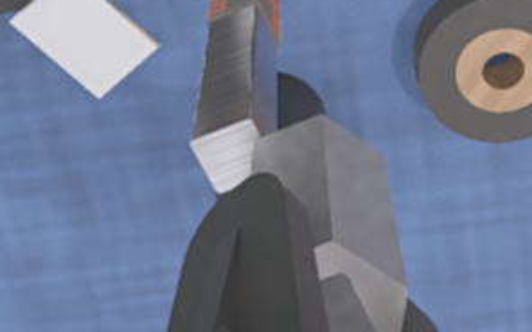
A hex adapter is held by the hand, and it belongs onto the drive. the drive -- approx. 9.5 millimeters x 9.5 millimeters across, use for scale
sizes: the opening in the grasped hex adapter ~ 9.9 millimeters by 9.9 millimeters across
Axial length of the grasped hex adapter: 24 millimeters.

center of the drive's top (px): (234, 156)
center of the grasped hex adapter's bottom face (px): (313, 177)
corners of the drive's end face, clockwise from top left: (188, 142), (250, 118), (278, 171), (218, 194)
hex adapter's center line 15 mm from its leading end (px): (318, 259)
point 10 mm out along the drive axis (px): (230, 209)
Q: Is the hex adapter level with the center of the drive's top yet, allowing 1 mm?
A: yes
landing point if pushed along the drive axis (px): (313, 175)
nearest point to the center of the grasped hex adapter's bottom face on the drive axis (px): (233, 159)
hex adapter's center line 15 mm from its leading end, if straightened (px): (319, 263)
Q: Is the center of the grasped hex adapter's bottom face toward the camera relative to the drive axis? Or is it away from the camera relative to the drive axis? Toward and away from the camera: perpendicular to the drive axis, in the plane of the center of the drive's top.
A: away
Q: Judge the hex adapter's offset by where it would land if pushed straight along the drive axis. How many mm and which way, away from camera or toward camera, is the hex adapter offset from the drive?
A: 3.0 mm away from the camera.
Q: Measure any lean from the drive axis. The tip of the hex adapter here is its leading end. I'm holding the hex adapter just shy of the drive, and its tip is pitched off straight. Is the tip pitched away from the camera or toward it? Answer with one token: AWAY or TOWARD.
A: AWAY
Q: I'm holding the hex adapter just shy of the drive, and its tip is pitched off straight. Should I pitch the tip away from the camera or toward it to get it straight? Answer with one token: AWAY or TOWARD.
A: TOWARD
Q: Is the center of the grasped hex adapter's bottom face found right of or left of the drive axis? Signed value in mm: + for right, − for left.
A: 11.2
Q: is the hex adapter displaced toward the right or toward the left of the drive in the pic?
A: toward the right
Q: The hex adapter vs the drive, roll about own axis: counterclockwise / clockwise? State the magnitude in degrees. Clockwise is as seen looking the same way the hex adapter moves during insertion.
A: clockwise, 0.2 degrees
